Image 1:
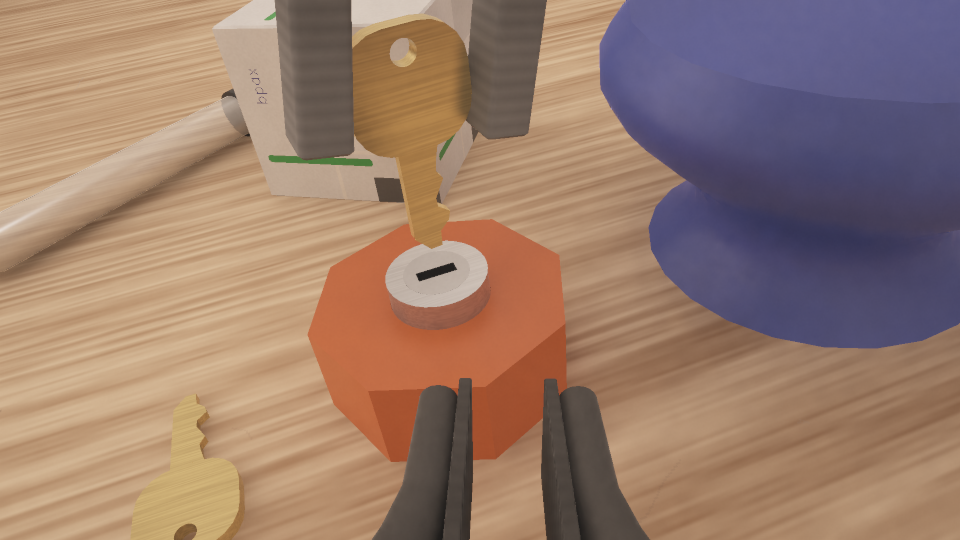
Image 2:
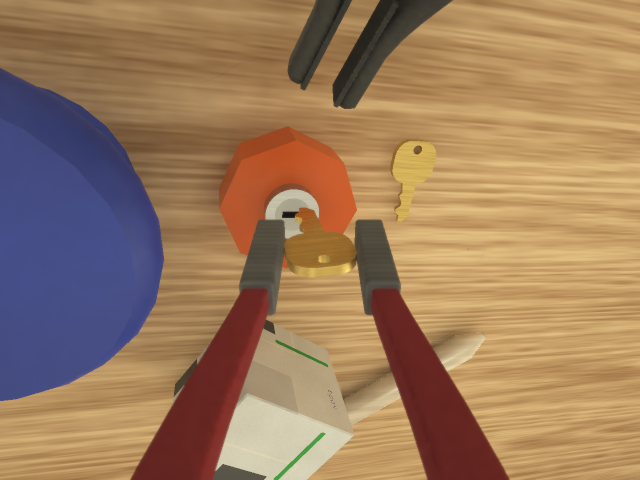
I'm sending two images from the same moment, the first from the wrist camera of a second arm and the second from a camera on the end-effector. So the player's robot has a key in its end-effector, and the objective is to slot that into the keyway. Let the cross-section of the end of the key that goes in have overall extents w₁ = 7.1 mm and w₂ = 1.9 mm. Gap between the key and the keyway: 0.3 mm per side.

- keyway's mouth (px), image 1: [436, 271]
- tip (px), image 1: [435, 244]
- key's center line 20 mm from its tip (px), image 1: [416, 141]
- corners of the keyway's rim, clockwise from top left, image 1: [415, 274], [453, 262], [457, 269], [419, 281]
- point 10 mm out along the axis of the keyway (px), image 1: [428, 230]
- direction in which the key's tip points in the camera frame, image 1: [0.10, 0.77, 0.63]
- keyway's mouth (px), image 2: [292, 214]
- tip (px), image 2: [302, 210]
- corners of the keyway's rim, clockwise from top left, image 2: [282, 211], [303, 211], [302, 218], [282, 217]
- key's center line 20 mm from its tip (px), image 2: [313, 238]
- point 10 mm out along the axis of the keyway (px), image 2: [297, 226]
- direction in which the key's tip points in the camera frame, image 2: [-0.21, -0.47, 0.85]
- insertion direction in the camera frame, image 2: [-0.21, -0.47, 0.85]
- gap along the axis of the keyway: 12.1 mm
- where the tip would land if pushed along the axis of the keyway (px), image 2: [296, 196]
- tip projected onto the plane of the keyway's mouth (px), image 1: [444, 295]
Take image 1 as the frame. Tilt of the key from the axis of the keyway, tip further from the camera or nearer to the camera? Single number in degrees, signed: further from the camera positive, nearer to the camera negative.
0.0
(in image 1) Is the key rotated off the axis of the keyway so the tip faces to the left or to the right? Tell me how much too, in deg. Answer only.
0.1° right
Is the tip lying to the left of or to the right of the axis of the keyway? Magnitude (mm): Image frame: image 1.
0.7 mm right
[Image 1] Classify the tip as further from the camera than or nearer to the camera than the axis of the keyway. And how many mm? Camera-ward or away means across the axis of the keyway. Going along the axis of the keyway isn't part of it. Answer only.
7.4 mm nearer
